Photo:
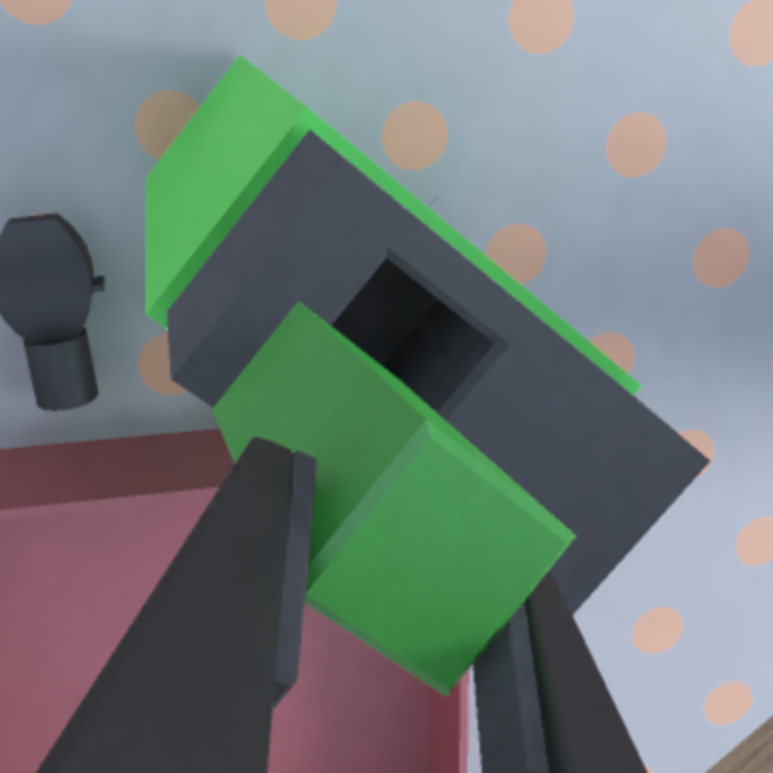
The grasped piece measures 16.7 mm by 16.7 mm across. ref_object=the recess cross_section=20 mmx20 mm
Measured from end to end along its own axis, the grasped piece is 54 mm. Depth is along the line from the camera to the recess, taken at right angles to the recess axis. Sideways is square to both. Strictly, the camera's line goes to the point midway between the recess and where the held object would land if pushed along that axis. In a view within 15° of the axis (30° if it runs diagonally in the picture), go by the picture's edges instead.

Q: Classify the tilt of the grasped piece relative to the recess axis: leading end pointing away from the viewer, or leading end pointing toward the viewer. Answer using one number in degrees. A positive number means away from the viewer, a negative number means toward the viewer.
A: 4
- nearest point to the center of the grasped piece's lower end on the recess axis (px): [412, 385]

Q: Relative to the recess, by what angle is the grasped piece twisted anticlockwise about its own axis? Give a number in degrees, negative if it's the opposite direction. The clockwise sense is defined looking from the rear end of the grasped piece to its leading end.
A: -1

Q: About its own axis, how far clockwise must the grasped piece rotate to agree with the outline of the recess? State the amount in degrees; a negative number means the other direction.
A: -1
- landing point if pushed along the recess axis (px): [297, 368]

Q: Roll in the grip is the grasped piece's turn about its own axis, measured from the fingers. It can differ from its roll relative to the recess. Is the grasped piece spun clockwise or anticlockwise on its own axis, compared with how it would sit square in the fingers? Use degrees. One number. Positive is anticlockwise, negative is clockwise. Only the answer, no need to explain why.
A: -12
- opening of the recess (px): [396, 361]

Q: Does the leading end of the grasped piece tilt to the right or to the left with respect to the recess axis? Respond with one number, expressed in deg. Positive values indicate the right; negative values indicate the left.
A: -5
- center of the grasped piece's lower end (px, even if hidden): [306, 393]
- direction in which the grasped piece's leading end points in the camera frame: [-0.26, -0.23, 0.94]
